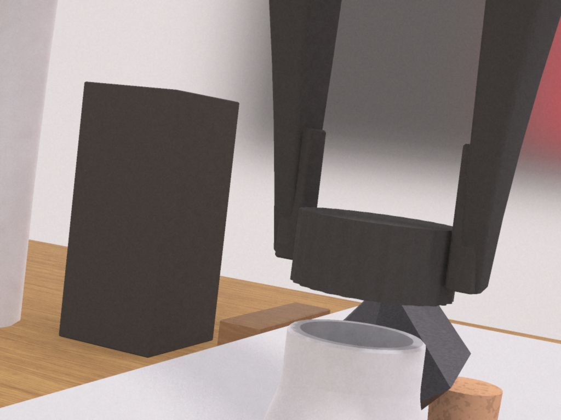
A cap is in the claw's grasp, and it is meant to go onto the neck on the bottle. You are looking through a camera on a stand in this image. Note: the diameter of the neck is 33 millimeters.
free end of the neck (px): (356, 333)
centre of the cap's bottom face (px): (371, 289)
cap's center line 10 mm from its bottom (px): (376, 247)
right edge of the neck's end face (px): (423, 342)
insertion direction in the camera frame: [-0.12, 0.99, 0.07]
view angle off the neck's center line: 79 degrees
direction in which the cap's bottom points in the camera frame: [-0.13, 0.99, 0.07]
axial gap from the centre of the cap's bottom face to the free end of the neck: 11.3 mm
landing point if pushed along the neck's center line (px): (365, 336)

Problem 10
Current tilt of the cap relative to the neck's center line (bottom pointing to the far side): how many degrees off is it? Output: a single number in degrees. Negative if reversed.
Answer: 0

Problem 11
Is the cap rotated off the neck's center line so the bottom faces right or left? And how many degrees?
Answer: left, 1 degree

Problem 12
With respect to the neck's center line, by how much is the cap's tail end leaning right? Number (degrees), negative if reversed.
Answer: 1

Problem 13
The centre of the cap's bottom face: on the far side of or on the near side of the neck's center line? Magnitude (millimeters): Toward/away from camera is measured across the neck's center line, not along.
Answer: near side, 1.3 mm

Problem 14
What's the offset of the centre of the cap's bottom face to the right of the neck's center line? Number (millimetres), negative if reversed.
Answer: 2.1
